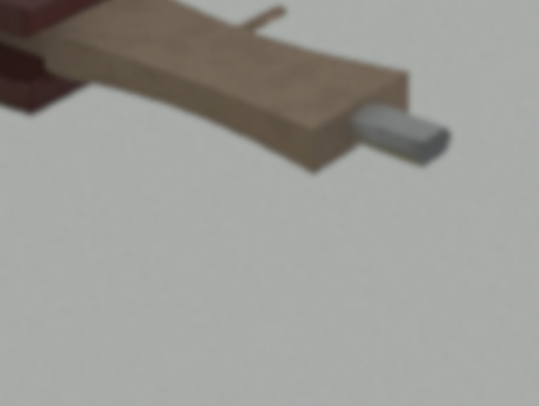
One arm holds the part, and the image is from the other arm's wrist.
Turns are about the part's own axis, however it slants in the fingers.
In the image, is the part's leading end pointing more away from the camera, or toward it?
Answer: toward
